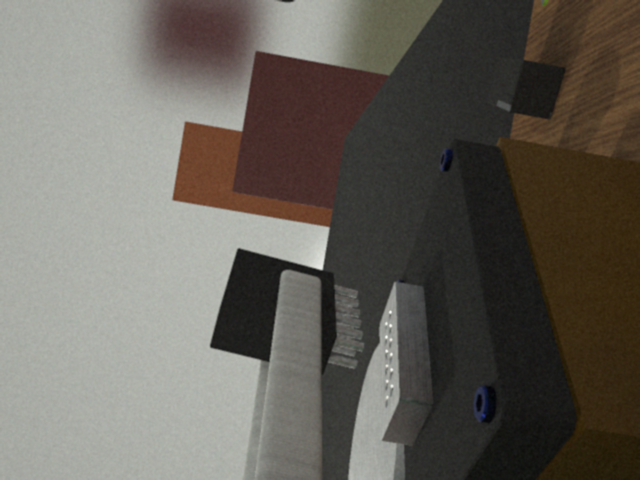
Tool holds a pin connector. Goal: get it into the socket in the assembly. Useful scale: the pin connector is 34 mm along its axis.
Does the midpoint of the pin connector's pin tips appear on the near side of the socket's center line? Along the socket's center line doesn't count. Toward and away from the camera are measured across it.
Yes

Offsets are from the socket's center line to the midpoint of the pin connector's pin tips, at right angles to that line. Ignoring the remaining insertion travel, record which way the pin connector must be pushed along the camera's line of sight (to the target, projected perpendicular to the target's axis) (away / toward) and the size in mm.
Away, 11.9 mm

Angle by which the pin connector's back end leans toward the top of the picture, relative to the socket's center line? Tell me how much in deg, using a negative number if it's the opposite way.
5

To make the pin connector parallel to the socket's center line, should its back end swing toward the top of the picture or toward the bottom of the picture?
Down

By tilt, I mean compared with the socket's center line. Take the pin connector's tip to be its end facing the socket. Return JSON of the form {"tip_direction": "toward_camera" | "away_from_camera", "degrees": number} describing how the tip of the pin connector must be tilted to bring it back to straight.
{"tip_direction": "toward_camera", "degrees": 4}

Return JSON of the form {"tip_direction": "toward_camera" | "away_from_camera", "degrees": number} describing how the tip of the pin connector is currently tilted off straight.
{"tip_direction": "away_from_camera", "degrees": 4}

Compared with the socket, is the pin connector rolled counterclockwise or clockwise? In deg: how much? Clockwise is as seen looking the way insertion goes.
18° counterclockwise

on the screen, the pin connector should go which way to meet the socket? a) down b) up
a

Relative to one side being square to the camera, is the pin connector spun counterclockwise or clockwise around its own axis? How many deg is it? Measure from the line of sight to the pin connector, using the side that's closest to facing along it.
30° clockwise

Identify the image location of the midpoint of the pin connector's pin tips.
[356, 327]

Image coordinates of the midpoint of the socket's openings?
[388, 357]

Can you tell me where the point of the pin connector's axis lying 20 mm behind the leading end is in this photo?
[280, 307]

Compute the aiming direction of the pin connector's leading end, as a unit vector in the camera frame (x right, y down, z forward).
[0.96, 0.26, 0.11]

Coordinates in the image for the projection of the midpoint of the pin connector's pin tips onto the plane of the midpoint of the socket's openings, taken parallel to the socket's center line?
[400, 334]
